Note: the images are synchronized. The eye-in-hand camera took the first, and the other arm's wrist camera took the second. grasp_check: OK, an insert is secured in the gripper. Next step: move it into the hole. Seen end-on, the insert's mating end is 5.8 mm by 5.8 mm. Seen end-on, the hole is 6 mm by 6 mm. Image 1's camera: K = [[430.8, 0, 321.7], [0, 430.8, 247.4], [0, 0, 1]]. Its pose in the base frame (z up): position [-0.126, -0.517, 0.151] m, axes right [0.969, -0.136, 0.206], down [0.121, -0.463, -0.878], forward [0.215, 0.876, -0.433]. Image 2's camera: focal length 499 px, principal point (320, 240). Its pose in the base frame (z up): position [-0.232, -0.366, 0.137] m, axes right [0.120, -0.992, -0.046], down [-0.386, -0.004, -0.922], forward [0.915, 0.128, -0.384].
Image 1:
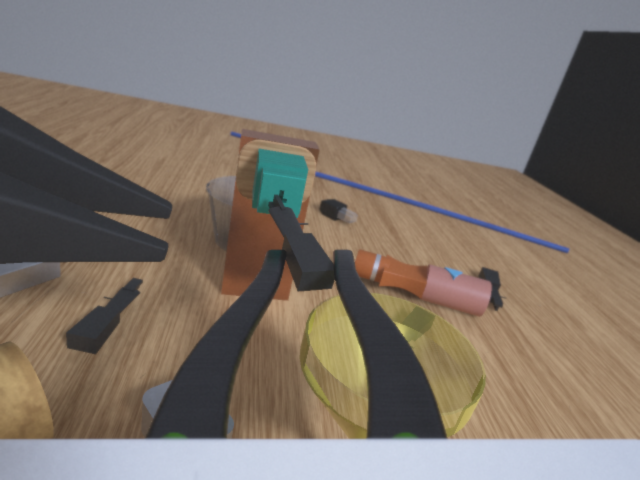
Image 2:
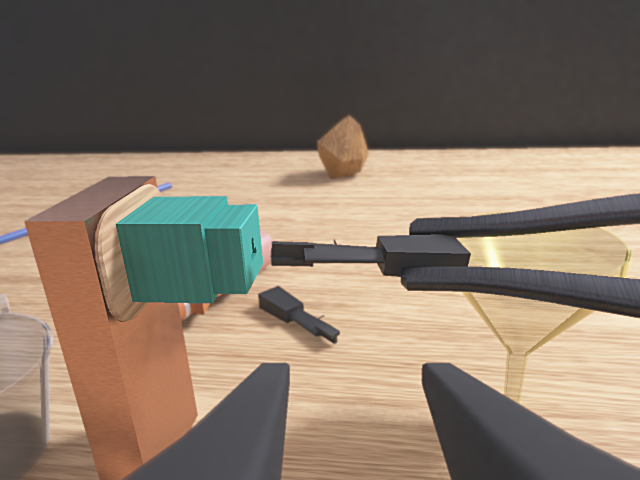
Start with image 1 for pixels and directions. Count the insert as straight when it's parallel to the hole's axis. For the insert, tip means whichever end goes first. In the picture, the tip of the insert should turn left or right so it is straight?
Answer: right
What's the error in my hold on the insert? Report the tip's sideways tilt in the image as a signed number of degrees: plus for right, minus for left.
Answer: -12°
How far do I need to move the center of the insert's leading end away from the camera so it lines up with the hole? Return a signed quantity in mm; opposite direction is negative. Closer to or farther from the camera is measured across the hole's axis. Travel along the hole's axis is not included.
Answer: 1.0
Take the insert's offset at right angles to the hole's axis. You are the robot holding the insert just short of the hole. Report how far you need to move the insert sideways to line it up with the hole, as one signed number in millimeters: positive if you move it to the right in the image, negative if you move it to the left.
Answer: +2.9 mm
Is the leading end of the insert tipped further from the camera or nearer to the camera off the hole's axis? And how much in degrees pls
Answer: nearer, 12°
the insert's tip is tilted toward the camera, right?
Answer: yes
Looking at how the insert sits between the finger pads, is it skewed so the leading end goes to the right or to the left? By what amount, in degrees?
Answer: left, 21°
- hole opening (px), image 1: (281, 196)
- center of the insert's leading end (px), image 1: (275, 199)
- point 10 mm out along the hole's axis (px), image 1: (282, 204)
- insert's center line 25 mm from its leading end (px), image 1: (291, 231)
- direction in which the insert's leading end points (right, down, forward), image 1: [-0.35, -0.60, 0.72]
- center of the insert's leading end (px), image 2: (271, 251)
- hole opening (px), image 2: (253, 247)
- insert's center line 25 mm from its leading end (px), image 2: (357, 254)
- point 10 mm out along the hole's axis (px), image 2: (287, 247)
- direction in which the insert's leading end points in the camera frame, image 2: [-0.99, -0.03, -0.17]
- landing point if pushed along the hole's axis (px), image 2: (250, 251)
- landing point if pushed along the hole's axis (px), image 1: (274, 195)
